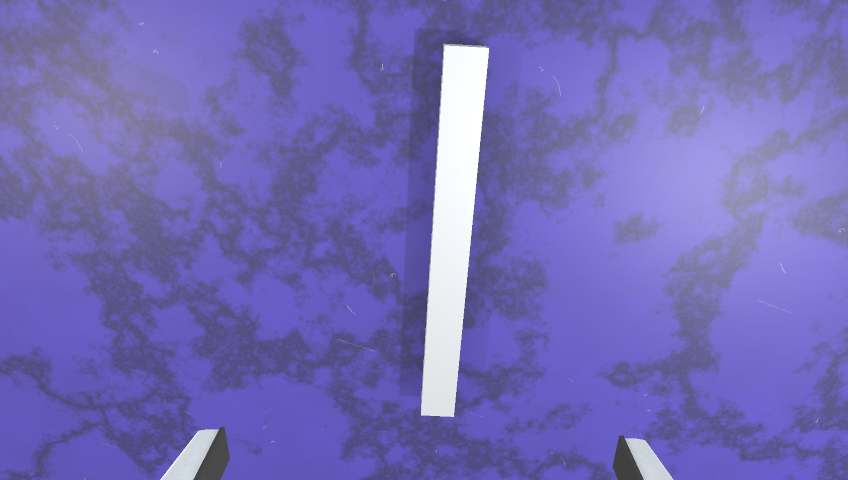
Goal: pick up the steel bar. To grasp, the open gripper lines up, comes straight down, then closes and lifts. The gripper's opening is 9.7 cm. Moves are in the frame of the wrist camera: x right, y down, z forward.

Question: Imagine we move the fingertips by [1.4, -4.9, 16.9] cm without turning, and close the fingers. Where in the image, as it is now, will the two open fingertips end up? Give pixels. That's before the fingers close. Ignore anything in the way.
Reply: [362, 243] and [530, 246]

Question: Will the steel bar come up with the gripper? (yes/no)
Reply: yes

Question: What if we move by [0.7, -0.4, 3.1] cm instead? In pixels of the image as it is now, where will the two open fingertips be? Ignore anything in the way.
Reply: [288, 390] and [601, 397]

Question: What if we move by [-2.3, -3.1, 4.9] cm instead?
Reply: [215, 298] and [496, 304]

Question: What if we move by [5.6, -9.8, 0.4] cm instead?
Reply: [451, 57] and [828, 64]

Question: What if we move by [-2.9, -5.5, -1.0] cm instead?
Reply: [82, 222] and [503, 230]

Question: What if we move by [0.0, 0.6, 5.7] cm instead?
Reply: [287, 397] and [557, 403]
